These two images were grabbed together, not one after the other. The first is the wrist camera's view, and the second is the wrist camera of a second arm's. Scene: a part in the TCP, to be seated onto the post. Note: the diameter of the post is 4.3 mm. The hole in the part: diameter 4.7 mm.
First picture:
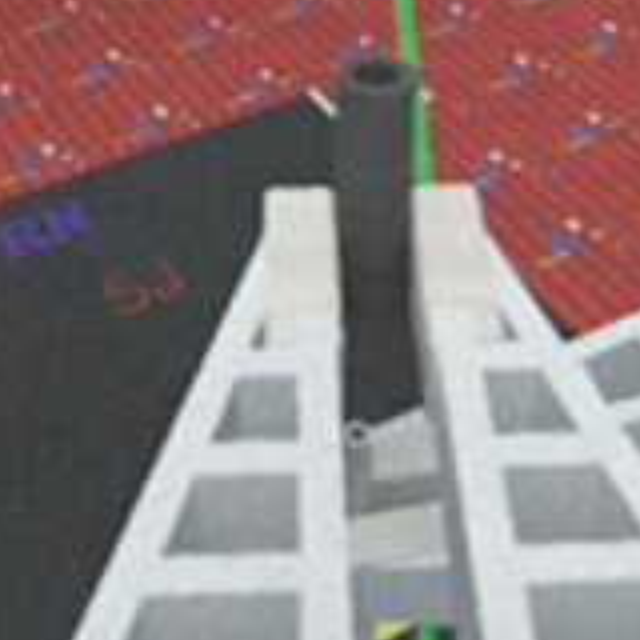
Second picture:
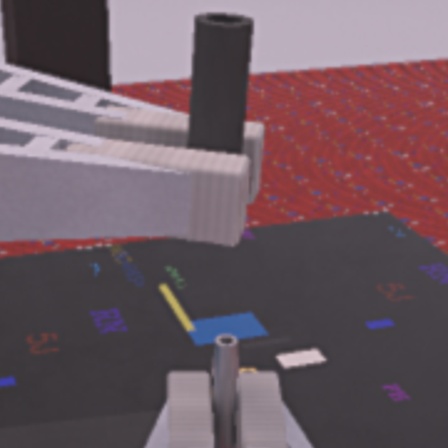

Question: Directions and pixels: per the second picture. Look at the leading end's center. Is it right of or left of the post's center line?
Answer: Left
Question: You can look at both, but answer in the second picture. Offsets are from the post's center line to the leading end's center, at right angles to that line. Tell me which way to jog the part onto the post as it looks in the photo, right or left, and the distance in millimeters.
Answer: Right, 2.8 millimeters
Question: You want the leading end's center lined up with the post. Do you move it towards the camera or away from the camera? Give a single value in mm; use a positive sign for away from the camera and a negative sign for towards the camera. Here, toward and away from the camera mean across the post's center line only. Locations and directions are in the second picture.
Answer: +0.3
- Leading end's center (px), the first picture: [372, 301]
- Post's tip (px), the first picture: [357, 433]
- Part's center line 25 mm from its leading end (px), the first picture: [376, 88]
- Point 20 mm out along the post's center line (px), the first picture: [363, 294]
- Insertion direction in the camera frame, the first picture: [-0.03, 0.86, 0.50]
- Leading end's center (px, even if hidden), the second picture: [210, 211]
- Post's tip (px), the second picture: [226, 340]
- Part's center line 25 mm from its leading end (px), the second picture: [223, 31]
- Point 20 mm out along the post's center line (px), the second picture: [230, 219]
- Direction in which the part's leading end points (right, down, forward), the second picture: [-0.05, 0.89, 0.46]
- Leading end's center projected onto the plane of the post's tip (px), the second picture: [207, 341]
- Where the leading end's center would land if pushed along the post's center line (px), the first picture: [365, 452]
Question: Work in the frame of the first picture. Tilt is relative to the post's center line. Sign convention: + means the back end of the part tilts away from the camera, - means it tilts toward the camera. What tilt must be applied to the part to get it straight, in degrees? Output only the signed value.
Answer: -3
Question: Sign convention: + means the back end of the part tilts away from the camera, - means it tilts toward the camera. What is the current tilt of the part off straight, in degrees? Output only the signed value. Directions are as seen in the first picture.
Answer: +3
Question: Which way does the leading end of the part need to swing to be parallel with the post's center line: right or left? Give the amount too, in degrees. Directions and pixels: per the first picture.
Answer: Left, 1°
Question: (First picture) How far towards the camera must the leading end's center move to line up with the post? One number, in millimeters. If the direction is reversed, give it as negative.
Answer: -2.6
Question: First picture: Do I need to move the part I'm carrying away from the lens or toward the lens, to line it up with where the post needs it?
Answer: I need to move it away from the lens.
